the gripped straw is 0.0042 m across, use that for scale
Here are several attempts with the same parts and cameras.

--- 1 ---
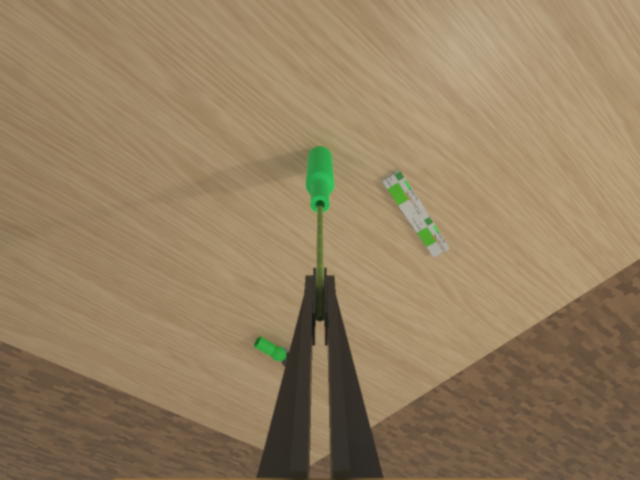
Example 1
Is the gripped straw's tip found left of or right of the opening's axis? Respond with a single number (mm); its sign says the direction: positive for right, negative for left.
0.0
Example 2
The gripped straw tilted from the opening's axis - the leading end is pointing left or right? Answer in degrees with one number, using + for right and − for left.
0
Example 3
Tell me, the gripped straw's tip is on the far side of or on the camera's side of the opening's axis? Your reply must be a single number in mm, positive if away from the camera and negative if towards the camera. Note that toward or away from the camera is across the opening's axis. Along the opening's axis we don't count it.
0.0
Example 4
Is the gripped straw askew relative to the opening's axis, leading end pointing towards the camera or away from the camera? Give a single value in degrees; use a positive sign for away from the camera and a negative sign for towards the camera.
0
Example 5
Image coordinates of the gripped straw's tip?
[319, 208]
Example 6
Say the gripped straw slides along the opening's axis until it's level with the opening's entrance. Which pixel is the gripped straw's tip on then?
[319, 204]

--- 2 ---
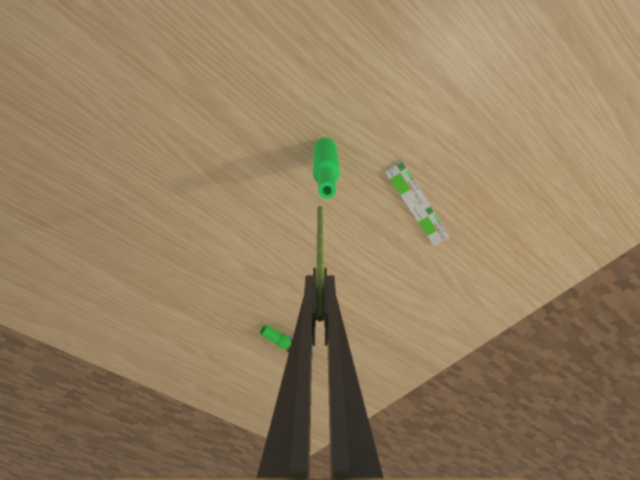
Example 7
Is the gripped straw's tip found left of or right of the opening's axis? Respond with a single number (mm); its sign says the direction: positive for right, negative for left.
-5.8
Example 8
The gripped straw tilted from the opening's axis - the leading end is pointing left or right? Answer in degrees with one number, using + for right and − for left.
0
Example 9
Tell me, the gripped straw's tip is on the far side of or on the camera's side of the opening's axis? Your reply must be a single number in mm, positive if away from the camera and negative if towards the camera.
2.6
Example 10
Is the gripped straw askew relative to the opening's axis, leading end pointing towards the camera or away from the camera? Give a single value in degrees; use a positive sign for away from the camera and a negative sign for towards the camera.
0
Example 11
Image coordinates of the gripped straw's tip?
[319, 208]
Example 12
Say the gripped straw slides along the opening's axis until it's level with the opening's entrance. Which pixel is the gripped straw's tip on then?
[319, 193]

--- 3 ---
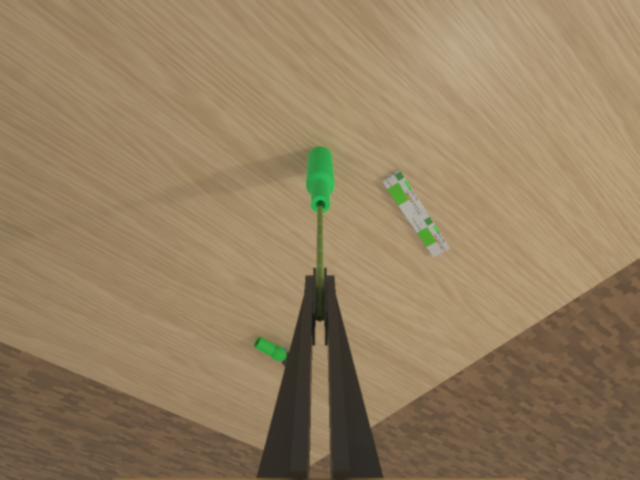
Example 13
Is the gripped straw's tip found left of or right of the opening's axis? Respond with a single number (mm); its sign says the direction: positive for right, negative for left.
-0.4
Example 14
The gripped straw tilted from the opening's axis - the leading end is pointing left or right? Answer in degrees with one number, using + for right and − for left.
0
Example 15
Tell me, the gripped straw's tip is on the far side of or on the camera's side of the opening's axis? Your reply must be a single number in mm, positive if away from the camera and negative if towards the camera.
-0.2
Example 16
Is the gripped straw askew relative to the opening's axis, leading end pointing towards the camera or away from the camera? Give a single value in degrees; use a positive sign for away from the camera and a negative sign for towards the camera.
0
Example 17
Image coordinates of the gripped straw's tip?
[319, 208]
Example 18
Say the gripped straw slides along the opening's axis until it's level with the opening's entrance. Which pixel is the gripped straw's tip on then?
[319, 204]

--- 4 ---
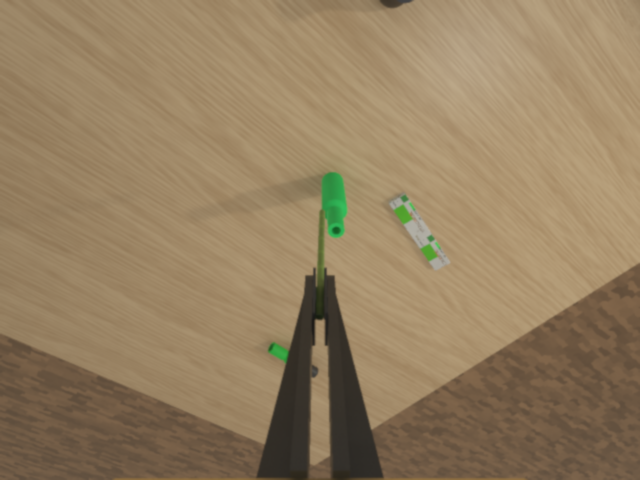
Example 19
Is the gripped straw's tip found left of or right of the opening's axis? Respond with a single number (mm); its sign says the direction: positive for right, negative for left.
-10.4
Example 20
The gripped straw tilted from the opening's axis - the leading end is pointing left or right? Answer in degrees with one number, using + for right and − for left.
1
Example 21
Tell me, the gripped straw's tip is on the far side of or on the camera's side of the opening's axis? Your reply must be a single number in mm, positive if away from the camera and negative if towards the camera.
-32.6
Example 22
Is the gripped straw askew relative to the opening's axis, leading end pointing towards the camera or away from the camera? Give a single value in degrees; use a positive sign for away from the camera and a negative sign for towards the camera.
2
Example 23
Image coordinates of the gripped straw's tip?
[322, 211]
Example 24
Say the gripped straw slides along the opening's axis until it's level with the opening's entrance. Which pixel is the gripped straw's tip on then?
[321, 196]

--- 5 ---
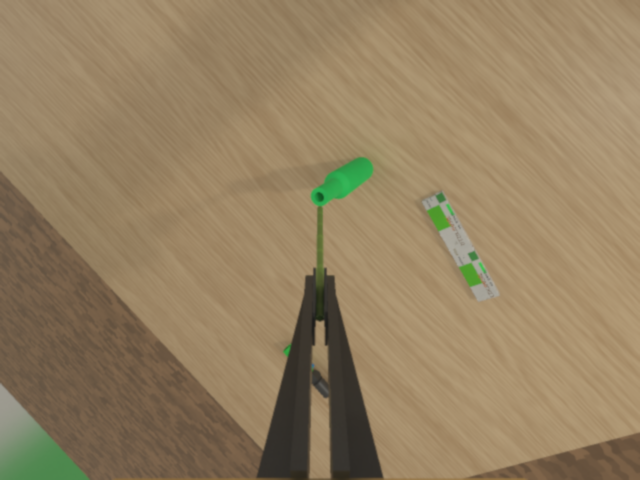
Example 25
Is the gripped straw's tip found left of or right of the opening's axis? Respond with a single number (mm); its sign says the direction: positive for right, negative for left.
5.4
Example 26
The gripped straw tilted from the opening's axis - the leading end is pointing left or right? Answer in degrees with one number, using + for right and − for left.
-24
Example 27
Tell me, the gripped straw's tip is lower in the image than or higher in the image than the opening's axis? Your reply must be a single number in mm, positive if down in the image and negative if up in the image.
4.9
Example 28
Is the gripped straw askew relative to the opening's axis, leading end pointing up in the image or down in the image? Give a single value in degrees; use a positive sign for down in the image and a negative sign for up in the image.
-8
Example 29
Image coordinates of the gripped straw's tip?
[319, 208]
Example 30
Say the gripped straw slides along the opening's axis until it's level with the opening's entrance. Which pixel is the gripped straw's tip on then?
[325, 204]

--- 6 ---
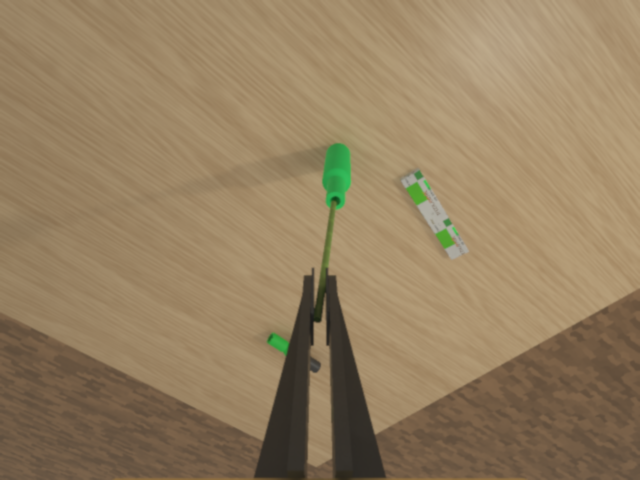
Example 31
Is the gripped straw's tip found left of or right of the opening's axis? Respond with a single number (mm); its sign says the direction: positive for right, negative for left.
-1.2
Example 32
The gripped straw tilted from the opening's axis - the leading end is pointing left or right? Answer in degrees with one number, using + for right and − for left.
2
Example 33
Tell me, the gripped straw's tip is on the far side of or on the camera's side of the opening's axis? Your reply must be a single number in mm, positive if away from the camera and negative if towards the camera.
-0.7
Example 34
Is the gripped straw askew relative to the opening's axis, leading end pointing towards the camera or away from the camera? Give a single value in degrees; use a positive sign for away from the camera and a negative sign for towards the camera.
-3
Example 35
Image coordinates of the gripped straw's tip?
[333, 203]
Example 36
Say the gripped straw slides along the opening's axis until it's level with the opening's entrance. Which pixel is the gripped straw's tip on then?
[333, 200]

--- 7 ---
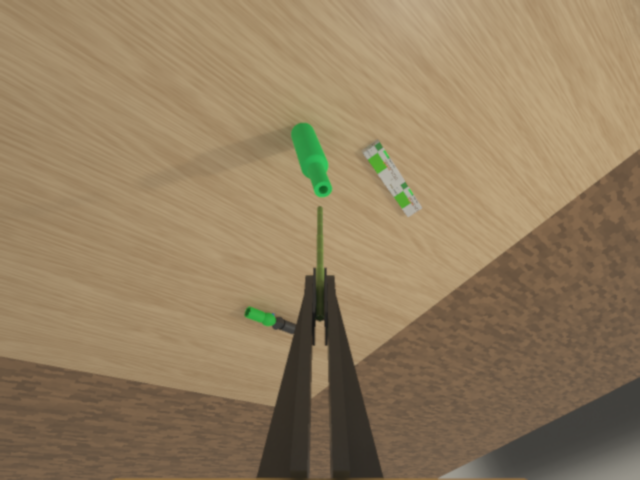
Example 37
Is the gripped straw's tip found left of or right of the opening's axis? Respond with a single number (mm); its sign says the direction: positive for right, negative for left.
-7.0
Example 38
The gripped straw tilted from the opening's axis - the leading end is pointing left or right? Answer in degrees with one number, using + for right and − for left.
8
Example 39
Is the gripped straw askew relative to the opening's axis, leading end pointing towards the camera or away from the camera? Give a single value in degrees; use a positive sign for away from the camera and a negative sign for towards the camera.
11
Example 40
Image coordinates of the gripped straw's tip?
[319, 208]
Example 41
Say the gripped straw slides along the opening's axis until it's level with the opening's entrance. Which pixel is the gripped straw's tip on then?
[314, 190]

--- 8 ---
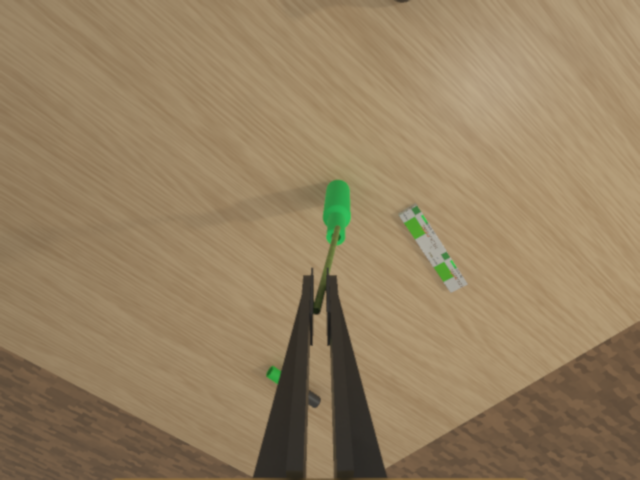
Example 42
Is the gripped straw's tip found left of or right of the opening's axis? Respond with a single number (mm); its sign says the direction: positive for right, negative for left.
1.1
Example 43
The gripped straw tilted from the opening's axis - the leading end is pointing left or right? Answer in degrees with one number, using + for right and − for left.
4
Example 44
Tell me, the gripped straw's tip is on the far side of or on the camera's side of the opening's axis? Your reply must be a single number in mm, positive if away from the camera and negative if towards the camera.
-8.2
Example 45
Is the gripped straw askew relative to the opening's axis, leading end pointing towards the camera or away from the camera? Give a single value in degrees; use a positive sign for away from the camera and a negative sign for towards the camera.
5
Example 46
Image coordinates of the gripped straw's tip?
[337, 227]
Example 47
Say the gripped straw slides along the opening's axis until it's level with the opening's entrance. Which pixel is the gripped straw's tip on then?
[337, 227]
